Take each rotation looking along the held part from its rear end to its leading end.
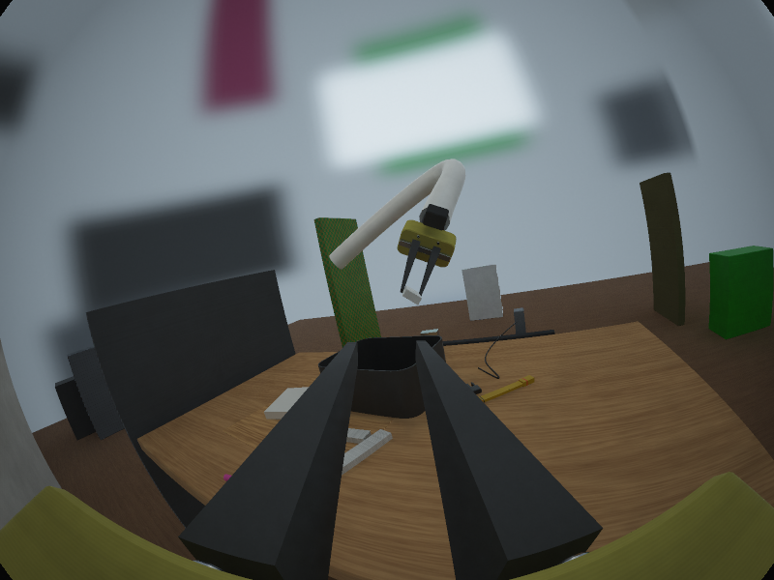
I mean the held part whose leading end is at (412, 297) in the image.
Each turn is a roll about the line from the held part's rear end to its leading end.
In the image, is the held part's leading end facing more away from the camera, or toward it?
toward

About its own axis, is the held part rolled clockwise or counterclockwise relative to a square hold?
counterclockwise

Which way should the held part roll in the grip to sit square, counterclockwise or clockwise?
clockwise
